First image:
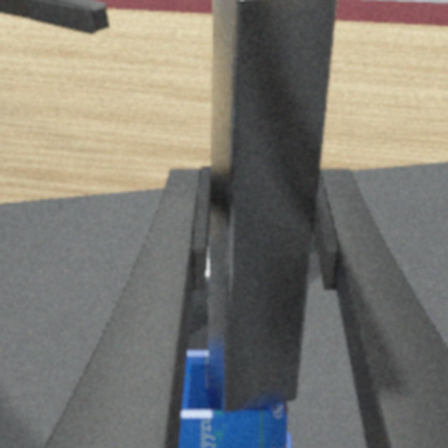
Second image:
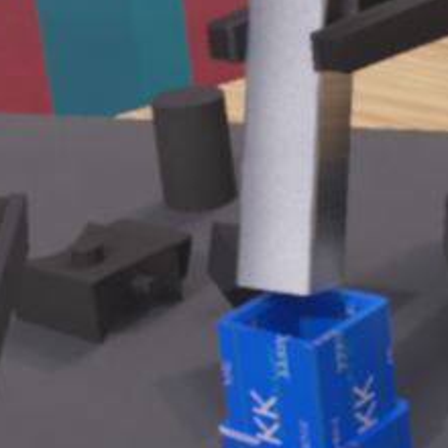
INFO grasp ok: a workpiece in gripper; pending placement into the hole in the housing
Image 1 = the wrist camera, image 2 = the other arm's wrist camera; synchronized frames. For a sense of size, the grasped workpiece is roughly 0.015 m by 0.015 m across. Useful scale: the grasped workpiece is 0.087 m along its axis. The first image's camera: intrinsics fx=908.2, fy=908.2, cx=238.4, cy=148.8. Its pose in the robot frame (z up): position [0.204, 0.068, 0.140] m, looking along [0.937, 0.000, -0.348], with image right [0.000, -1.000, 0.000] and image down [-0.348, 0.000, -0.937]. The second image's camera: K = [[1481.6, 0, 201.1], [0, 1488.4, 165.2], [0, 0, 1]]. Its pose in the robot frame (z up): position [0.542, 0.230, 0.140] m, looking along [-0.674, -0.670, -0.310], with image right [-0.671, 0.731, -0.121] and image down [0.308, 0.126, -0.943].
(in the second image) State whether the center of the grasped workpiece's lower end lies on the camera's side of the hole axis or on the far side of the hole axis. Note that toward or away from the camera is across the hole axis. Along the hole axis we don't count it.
far side
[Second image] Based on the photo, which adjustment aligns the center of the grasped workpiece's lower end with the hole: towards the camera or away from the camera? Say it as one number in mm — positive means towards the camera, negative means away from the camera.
5.0
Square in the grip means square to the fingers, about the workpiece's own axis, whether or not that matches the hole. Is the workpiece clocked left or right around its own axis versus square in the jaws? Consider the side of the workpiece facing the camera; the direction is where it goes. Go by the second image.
right
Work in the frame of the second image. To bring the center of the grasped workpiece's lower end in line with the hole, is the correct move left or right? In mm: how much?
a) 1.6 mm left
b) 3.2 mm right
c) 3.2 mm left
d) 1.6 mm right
d
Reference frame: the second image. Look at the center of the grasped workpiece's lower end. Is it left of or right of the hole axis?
left
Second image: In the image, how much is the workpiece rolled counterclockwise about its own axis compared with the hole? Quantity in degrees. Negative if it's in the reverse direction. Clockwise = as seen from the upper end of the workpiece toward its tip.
14
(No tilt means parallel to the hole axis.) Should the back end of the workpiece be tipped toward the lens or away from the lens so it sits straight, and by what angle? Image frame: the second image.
Toward the lens, 13°
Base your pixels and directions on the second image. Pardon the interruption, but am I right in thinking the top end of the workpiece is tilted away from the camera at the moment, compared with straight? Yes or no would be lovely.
Yes
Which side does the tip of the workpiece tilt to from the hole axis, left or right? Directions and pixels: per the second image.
left
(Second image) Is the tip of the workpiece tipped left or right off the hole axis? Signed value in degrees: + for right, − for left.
-9
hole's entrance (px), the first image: x=229, y=382
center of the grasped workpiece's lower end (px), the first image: x=251, y=376
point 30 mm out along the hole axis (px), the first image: x=228, y=248
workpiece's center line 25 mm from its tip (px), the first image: x=256, y=285
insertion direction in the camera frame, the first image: [0.00, 0.94, 0.35]
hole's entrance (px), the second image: x=302, y=310
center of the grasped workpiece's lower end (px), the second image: x=290, y=284
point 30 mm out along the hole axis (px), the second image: x=284, y=150
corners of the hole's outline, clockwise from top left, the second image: x=237, y=319, x=295, y=285, x=366, y=302, x=309, y=337
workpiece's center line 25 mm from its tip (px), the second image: x=296, y=145
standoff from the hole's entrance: 3.2 mm
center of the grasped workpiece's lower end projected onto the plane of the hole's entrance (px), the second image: x=292, y=300
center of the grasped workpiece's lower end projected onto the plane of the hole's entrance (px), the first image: x=251, y=389
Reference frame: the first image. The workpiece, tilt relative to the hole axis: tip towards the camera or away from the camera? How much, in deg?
15° away
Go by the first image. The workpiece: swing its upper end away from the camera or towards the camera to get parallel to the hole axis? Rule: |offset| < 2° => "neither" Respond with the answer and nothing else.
away
